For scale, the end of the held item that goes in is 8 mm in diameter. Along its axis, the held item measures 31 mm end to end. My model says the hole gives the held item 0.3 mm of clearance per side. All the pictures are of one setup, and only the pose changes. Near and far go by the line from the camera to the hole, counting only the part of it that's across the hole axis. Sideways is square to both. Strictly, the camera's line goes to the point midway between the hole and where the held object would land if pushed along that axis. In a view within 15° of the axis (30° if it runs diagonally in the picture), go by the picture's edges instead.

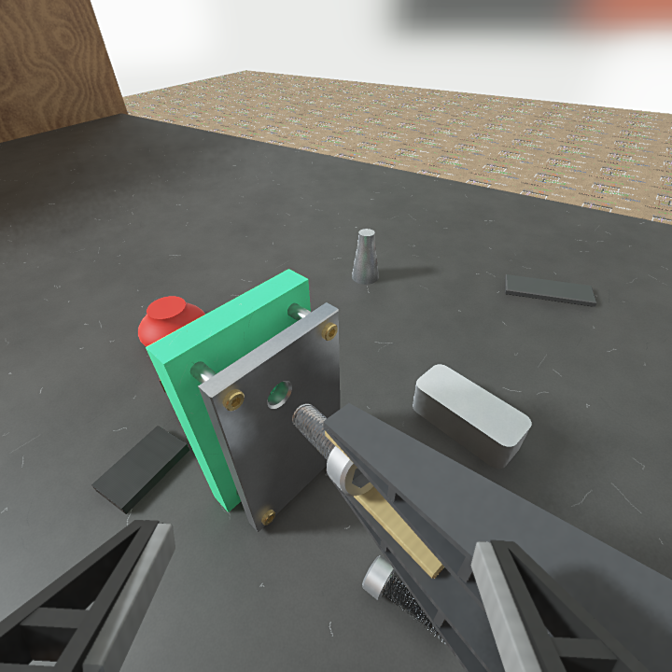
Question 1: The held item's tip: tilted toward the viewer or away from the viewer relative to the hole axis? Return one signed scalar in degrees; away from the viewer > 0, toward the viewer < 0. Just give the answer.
22

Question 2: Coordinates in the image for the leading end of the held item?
(303, 415)

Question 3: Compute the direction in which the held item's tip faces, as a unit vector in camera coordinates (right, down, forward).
[-0.52, -0.29, 0.81]

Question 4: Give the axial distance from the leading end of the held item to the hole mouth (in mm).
12.1 mm

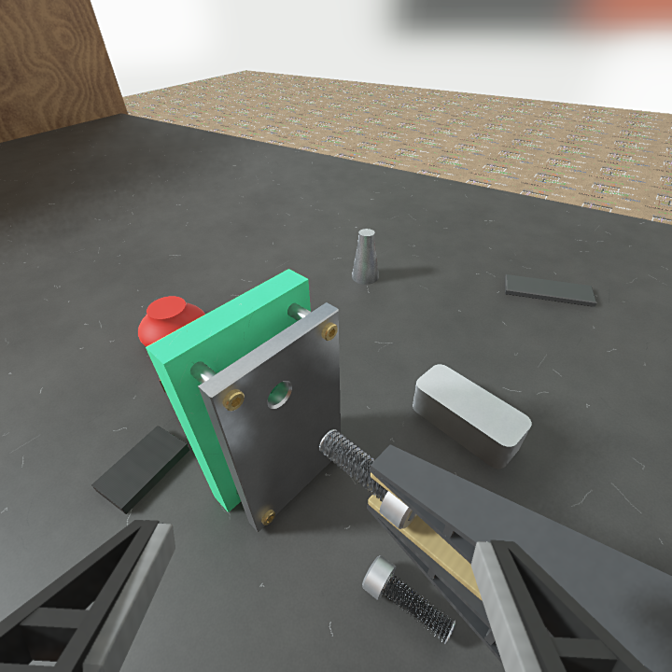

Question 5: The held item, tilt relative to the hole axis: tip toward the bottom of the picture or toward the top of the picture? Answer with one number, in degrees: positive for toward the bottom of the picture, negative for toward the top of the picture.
0

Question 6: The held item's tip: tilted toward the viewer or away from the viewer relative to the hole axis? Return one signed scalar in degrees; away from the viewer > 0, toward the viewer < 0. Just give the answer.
0

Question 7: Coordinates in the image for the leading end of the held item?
(327, 440)

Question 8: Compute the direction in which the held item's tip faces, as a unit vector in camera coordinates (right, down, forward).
[-0.73, -0.44, 0.52]

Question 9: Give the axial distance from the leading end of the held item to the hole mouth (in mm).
20.6 mm
